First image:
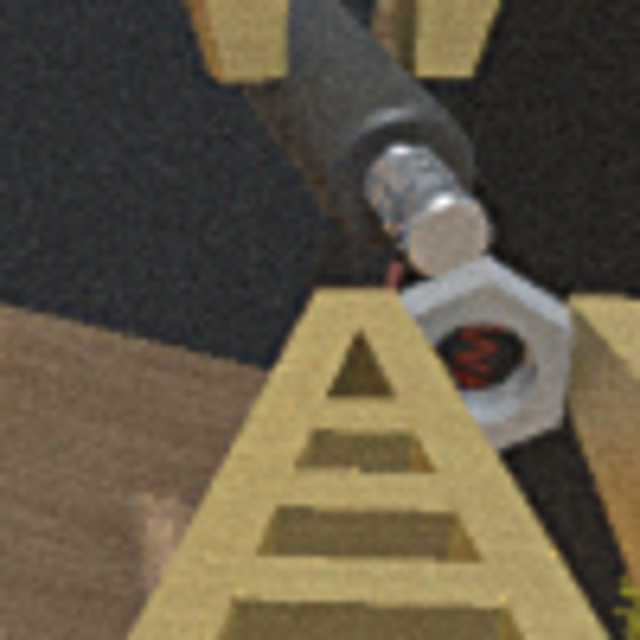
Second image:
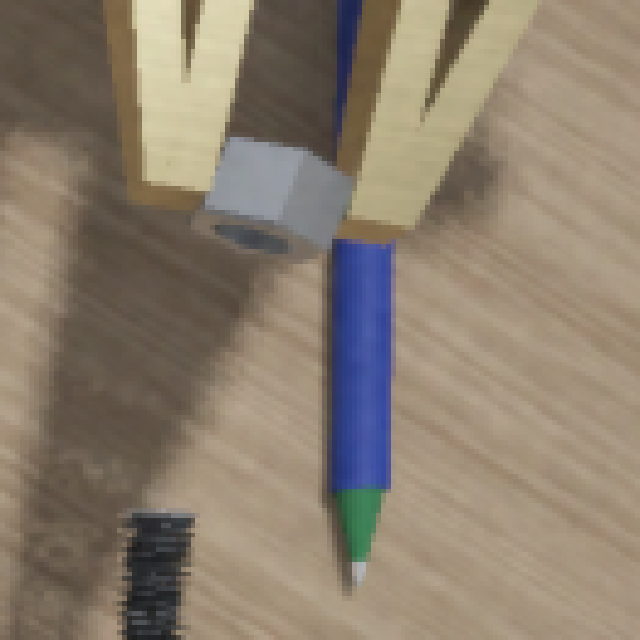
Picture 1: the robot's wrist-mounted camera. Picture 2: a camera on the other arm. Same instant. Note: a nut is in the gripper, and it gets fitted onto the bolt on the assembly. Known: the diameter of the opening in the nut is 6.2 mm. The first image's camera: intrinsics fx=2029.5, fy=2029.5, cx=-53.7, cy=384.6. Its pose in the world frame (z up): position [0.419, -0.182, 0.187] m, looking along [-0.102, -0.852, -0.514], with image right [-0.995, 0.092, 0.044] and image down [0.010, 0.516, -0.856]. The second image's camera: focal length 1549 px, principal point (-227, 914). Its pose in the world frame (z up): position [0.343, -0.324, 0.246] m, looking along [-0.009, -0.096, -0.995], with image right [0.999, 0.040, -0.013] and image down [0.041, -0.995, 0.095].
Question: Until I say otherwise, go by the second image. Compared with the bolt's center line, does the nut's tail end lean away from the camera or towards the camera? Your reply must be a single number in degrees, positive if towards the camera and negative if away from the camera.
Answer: 1

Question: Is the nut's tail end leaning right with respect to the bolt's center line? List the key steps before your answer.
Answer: Leading end at (253, 239)
10 mm back along its center line: (307, 95)
If it were straight, that would be at (266, 92)
The difference has a component of 41.8 px right
At about 14.62 px/mm, that's 41.8 / 14.62 = 2.9 mm
Its tail end leans asin(2.9 / 10) = 17° that way, so its leading end points left
=> yes

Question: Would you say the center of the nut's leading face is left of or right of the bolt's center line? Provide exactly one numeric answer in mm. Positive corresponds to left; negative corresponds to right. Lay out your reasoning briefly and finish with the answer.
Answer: Leading end at (253, 239), bolt at (159, 512)
Gap along the axis ≈ 19.5 mm
Pushed straight on, it lands at (230, 513)
Its miss has a component of 70.6 px right
Scale that way ≈ 13.65 px/mm
Offset = 70.6 / 13.65 = 5.2 mm
=> -5.2
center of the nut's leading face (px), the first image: (475, 342)
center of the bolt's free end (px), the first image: (449, 239)
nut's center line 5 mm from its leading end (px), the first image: (480, 372)
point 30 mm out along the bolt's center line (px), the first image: (618, 446)
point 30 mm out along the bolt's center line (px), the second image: (192, 88)
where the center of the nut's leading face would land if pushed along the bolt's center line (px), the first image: (382, 220)
